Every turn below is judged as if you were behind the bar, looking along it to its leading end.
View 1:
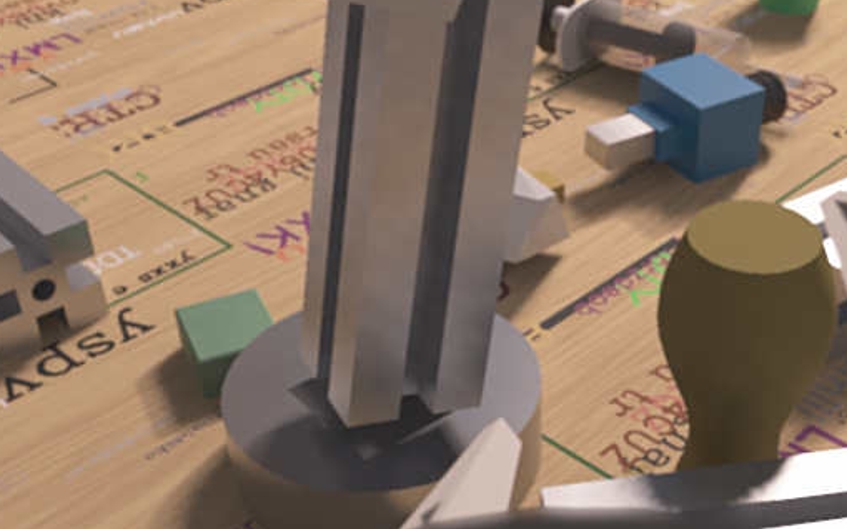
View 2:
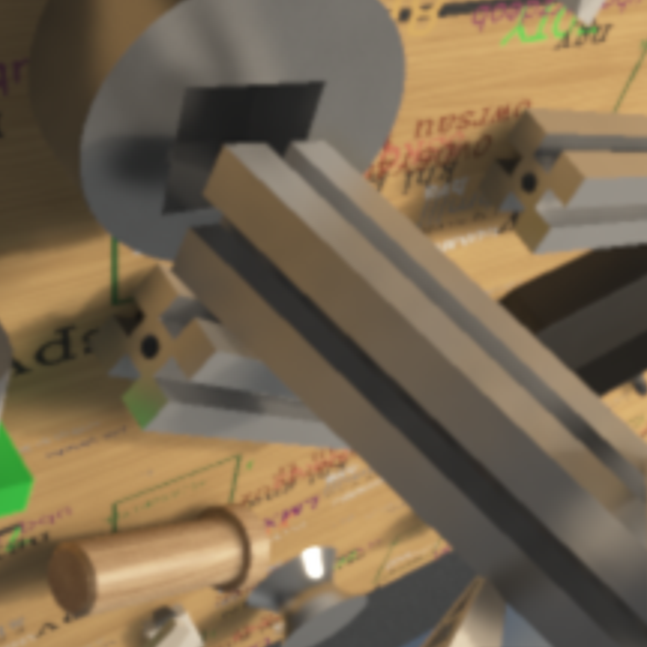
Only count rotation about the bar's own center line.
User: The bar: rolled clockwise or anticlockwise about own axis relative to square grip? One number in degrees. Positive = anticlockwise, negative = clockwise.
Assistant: +22

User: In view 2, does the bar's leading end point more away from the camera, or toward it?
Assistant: Away

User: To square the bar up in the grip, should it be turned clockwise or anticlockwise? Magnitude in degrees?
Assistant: Clockwise, 22°
